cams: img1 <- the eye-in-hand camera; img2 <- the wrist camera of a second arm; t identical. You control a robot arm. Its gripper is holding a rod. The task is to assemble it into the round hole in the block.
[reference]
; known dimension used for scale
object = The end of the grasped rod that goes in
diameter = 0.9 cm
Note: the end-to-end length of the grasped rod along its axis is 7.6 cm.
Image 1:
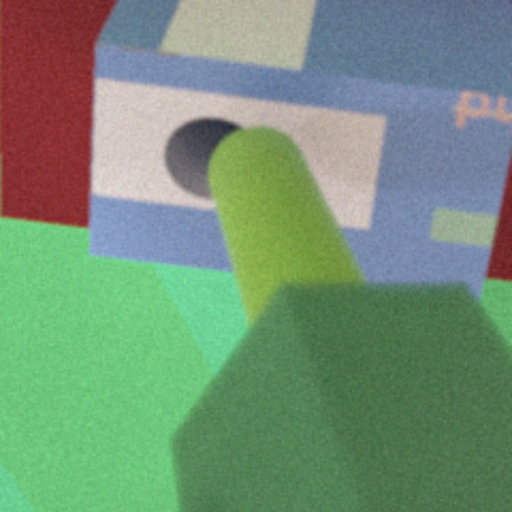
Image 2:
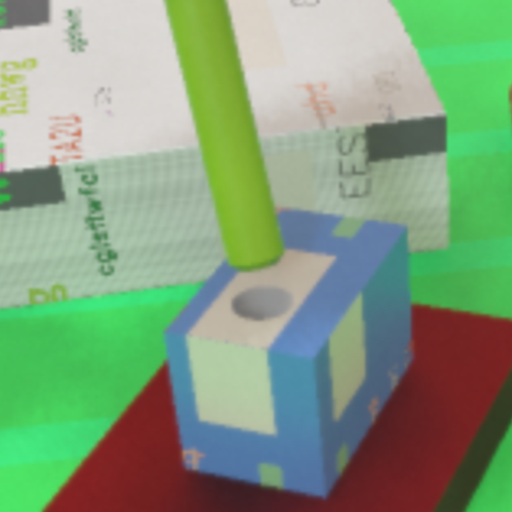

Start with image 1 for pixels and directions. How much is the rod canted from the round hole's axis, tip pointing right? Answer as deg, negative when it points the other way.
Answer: -11
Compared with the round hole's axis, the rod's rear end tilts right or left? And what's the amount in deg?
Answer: Right, 11°
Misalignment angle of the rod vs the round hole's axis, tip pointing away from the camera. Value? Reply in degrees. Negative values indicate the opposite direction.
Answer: 17
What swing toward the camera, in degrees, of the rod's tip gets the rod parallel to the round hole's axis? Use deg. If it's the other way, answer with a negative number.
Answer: 17
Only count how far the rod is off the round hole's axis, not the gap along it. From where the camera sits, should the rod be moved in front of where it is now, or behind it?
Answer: behind
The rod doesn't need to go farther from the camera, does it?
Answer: Yes, it does.
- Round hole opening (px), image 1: (213, 159)
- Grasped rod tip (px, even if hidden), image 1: (255, 167)
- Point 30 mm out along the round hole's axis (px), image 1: (149, 376)
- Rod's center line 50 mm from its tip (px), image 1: (368, 457)
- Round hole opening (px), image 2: (262, 302)
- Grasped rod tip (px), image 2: (258, 265)
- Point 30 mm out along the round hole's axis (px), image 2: (242, 121)
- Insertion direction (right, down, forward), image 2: [0.06, 0.74, 0.67]
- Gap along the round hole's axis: 3.6 mm
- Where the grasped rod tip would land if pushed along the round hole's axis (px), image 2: (260, 286)
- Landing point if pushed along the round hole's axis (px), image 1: (260, 146)
